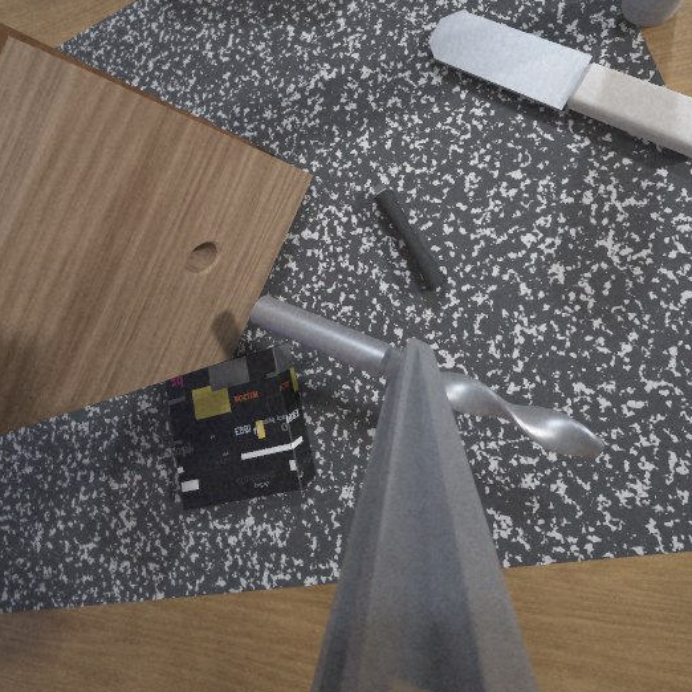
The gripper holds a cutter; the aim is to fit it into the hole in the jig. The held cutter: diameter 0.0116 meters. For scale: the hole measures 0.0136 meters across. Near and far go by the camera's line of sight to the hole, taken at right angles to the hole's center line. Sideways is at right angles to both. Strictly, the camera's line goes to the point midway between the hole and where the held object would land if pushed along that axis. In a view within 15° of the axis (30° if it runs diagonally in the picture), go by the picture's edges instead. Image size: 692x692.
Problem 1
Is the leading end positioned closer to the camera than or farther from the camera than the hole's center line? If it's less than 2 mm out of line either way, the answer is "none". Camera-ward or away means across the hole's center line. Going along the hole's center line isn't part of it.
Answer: farther
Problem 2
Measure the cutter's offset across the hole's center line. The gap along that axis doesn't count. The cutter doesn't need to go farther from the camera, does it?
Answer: No, it doesn't.
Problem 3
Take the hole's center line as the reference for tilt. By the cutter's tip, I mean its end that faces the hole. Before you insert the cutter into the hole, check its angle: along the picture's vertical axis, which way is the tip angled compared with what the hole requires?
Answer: Down
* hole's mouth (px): (204,258)
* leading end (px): (258,308)
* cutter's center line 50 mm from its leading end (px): (372,355)
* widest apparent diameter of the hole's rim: 36 px
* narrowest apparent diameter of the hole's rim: 23 px
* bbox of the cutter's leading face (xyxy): [250, 297, 267, 320]
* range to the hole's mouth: 16.8 cm
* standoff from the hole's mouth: 0.029 m
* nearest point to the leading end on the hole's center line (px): (258,291)
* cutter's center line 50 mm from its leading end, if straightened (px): (364,374)
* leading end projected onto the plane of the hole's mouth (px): (207,276)
